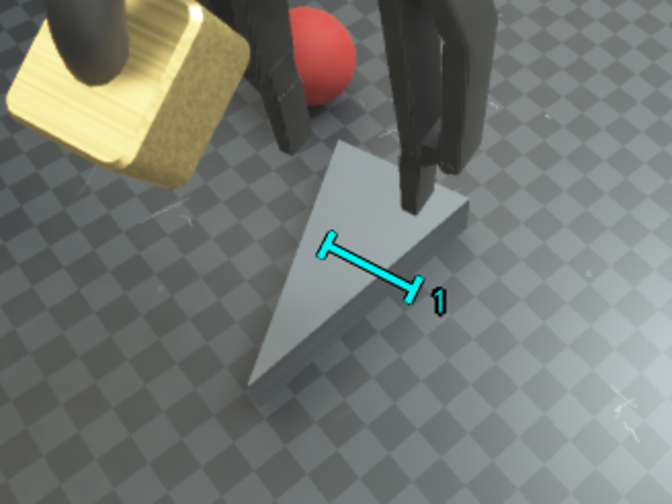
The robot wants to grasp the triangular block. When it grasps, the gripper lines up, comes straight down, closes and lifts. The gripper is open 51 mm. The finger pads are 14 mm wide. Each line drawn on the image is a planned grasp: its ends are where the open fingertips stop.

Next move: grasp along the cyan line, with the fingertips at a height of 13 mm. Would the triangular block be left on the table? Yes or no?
Yes
